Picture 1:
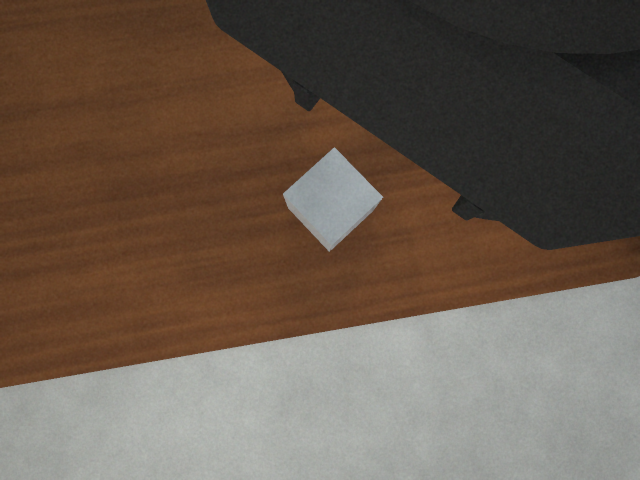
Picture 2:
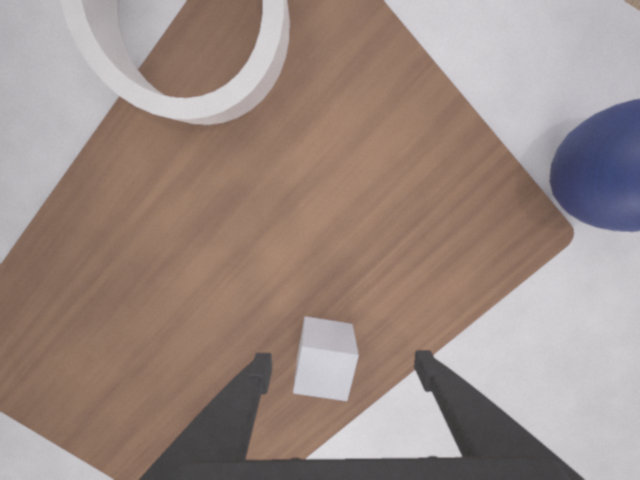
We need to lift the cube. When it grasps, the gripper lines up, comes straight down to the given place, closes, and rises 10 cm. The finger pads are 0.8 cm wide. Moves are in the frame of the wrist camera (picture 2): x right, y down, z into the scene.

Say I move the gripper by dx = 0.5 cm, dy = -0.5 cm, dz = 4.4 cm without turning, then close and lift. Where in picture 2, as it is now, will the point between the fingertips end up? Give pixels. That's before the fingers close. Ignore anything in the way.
(345, 324)

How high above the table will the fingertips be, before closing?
0.5 cm

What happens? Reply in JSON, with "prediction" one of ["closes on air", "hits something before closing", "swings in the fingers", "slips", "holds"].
{"prediction": "slips"}

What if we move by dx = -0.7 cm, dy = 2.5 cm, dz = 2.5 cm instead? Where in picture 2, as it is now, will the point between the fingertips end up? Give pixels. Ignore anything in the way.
(328, 387)

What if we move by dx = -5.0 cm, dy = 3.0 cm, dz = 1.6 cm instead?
(247, 404)

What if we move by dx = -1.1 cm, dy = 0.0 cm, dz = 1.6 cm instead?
(319, 348)

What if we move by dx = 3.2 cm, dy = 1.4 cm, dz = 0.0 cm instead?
(409, 390)
